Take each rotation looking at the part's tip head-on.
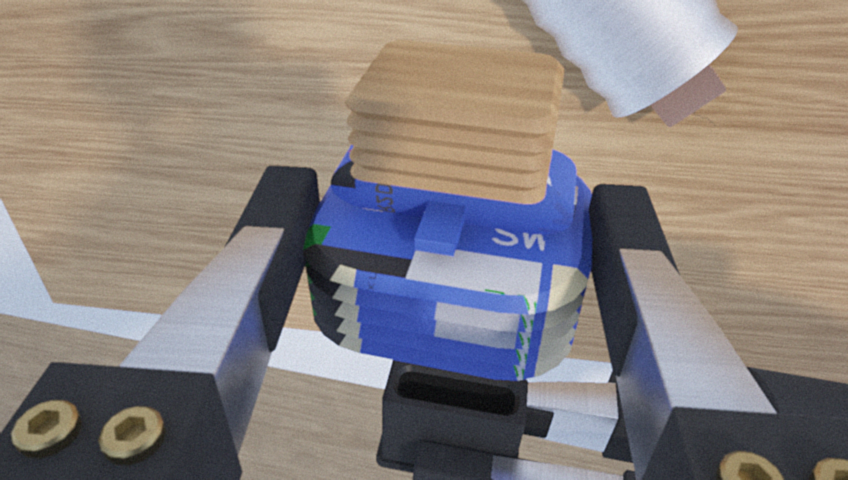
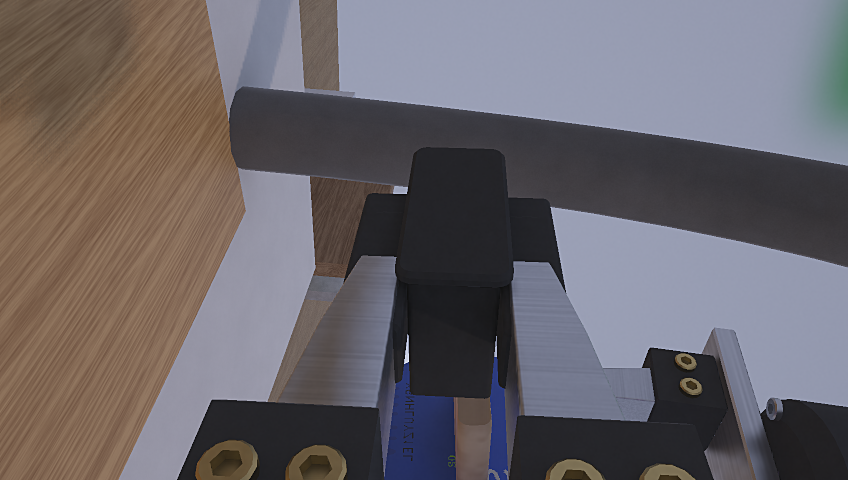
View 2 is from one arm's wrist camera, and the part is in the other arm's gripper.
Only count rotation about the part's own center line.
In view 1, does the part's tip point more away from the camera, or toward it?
Away
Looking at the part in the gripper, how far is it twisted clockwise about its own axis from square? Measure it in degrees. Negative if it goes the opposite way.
-9
